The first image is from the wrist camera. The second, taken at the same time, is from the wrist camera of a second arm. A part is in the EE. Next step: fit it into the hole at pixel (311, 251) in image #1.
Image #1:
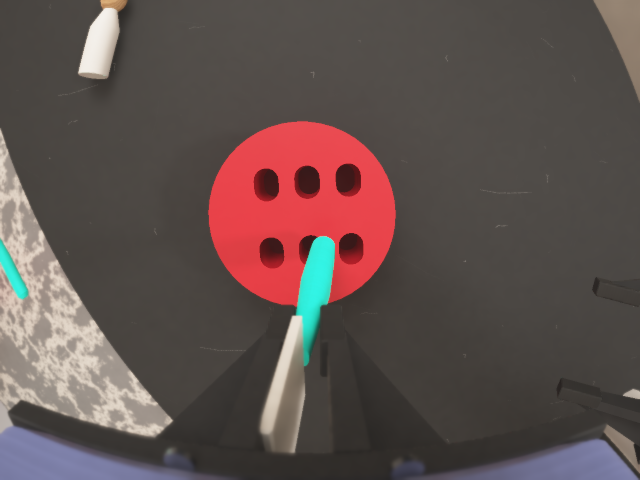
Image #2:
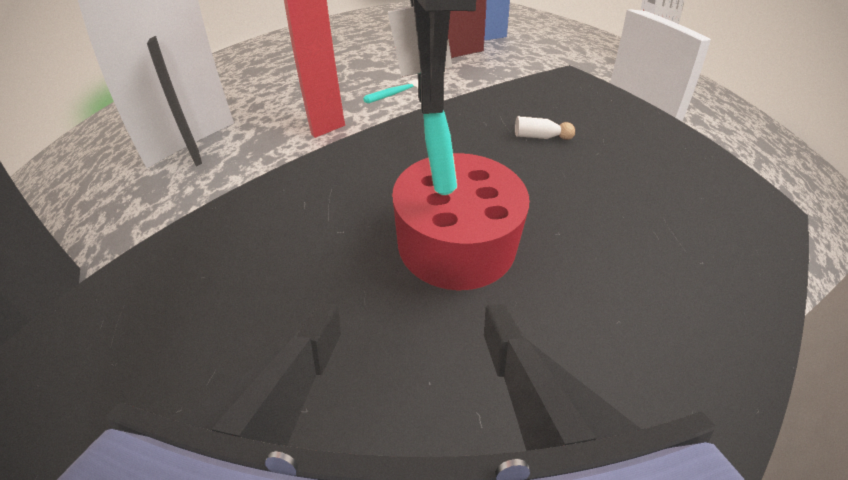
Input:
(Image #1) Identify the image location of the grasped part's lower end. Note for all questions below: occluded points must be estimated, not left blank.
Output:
x=324, y=248
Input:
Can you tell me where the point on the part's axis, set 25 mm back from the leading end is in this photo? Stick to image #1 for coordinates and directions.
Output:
x=319, y=268
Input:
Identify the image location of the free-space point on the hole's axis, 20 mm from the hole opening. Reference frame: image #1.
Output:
x=310, y=260
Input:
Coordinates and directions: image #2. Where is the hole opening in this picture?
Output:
x=438, y=198
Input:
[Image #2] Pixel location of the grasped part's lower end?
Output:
x=446, y=191
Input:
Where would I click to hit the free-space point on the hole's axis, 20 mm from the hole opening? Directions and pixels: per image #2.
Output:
x=438, y=177
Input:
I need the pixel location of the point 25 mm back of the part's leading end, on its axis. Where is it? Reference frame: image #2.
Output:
x=441, y=162
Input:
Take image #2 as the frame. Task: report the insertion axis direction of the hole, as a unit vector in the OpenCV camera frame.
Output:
[0.02, 0.67, 0.75]
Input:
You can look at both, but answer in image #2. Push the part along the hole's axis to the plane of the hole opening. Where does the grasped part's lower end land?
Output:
x=445, y=204
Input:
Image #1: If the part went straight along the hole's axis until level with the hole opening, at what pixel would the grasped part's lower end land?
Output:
x=323, y=243
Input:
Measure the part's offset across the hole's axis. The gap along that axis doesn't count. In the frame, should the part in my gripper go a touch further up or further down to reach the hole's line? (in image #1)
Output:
down
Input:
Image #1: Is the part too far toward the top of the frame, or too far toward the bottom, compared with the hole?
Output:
Too far toward the top
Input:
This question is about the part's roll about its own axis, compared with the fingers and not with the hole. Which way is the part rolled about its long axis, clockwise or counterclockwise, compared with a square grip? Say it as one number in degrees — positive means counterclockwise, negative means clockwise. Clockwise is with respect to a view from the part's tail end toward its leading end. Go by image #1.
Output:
0
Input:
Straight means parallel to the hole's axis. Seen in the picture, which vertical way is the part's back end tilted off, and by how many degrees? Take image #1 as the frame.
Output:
Down, 8°
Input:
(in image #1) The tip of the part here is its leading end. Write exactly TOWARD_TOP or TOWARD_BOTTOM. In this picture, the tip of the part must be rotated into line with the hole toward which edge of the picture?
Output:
TOWARD_BOTTOM
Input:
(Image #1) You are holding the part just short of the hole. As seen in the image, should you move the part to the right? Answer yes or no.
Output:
No
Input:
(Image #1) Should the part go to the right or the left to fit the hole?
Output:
It should go to the left.
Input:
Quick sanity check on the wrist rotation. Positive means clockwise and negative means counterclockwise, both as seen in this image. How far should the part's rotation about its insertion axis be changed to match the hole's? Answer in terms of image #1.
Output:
-3°
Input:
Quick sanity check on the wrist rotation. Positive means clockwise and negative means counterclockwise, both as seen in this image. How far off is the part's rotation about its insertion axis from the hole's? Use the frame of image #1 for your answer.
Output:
3°
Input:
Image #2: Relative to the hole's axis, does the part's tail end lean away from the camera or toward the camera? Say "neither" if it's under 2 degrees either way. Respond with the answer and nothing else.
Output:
away
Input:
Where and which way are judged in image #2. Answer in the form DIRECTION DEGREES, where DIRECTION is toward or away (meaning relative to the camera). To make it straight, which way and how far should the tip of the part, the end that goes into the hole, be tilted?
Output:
away 4
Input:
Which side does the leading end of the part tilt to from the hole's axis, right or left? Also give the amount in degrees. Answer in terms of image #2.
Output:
9 degrees right
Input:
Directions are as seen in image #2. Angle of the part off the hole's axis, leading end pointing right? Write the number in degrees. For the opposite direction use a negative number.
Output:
9
